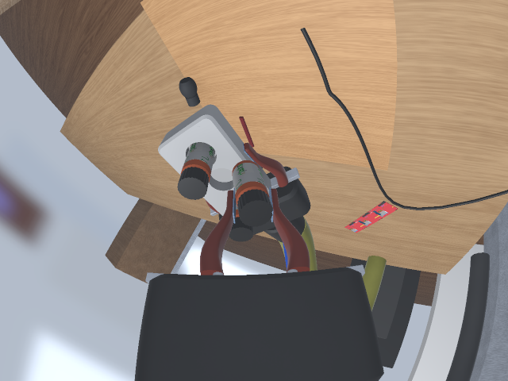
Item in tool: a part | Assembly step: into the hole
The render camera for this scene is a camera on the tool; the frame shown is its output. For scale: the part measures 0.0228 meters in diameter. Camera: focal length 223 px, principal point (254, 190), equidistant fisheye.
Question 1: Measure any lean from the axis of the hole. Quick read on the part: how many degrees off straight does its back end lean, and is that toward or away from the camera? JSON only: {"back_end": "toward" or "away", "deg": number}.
{"back_end": "toward", "deg": 9.1}

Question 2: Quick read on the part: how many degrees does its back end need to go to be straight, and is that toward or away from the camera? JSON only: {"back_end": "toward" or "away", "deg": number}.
{"back_end": "away", "deg": 9.1}

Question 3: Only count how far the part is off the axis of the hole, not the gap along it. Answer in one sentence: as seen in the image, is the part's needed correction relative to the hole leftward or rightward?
Its needed correction is leftward.

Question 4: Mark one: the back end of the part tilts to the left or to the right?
right

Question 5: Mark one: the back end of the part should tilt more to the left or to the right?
left

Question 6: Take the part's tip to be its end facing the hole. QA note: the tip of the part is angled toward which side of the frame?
Left

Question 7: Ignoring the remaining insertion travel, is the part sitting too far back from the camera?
No.

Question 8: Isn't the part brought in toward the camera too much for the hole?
Yes
